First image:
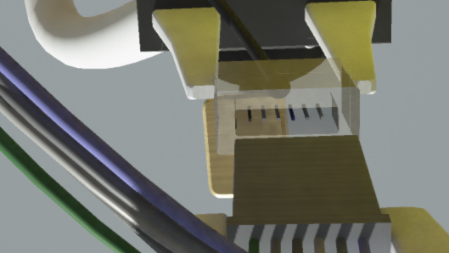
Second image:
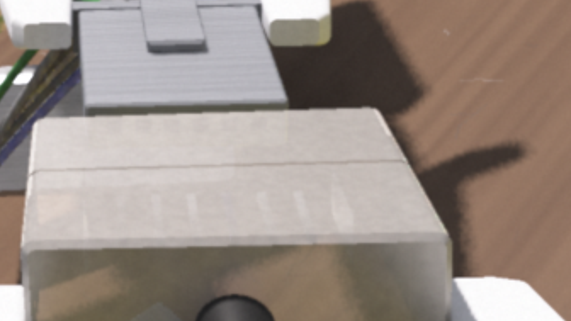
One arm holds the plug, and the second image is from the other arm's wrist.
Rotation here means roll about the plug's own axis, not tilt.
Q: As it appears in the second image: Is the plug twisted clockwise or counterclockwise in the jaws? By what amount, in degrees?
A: 0°

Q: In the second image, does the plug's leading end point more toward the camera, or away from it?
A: Toward

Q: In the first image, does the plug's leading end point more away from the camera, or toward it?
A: Away
